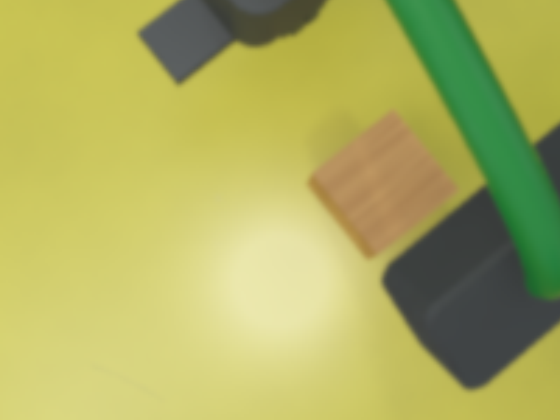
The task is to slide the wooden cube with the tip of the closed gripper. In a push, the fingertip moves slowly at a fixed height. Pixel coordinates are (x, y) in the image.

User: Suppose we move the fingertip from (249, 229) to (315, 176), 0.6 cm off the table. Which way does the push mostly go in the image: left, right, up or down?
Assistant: right

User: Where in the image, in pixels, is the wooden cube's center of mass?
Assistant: (379, 187)

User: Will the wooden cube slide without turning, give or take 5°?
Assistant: No
